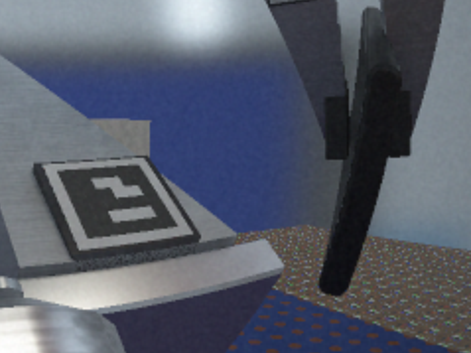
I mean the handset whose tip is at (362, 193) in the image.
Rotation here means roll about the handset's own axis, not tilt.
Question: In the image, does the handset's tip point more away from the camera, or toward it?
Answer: toward

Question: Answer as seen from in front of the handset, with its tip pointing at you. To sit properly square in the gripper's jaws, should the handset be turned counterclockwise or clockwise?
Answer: counterclockwise

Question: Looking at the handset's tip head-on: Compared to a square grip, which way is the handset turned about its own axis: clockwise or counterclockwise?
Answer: clockwise
